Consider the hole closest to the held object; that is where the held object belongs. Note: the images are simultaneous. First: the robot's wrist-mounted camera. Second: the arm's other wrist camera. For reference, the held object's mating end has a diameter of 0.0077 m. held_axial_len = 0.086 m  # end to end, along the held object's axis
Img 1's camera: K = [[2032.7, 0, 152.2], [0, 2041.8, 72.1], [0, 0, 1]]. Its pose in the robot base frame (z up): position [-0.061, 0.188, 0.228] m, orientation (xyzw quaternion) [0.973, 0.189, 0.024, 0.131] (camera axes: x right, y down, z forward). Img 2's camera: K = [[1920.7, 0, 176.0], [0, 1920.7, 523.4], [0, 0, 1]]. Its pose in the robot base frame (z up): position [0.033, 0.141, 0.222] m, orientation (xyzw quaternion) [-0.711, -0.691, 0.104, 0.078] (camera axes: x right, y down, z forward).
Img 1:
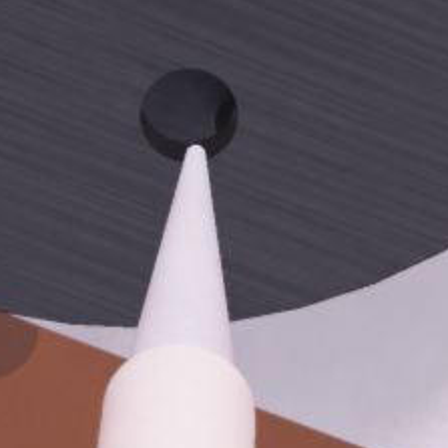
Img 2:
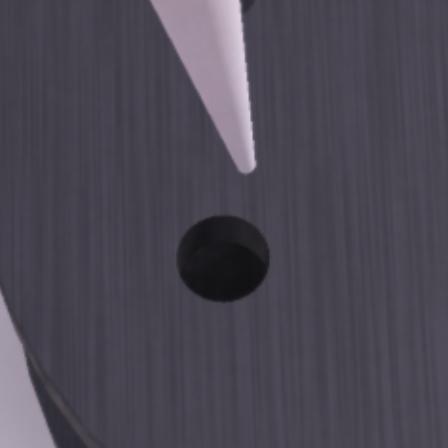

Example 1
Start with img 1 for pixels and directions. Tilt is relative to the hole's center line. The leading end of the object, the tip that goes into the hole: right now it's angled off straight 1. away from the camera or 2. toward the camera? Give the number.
2

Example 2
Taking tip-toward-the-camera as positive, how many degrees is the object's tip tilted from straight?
6.3 degrees

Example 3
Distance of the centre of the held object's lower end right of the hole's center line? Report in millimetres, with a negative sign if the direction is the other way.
0

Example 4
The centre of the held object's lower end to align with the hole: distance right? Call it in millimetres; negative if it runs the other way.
0

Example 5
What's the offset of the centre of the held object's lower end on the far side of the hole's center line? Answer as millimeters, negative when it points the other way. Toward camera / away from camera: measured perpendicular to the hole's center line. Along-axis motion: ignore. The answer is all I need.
-2

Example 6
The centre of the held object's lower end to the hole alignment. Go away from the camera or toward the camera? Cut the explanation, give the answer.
Away

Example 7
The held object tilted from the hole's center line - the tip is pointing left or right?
Right

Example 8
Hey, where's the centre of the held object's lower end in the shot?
(195,154)

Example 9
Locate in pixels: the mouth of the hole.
(189,116)

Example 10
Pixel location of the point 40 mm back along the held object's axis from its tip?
(178,414)

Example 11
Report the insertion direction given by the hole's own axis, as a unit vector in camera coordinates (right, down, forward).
[0.00, -0.27, 0.96]

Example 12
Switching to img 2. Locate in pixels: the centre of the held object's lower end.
(246,165)

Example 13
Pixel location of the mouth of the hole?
(223,258)

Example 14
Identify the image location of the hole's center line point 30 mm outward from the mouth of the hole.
(216,113)

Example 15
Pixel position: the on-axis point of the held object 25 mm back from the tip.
(203,19)

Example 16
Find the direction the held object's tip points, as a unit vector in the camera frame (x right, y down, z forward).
[0.16, 0.25, 0.96]

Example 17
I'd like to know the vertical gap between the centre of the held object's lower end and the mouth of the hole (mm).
19 mm

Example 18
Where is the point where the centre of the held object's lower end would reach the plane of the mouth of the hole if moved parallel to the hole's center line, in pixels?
(247,251)

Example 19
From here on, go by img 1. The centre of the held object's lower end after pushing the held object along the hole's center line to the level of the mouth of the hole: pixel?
(192,90)
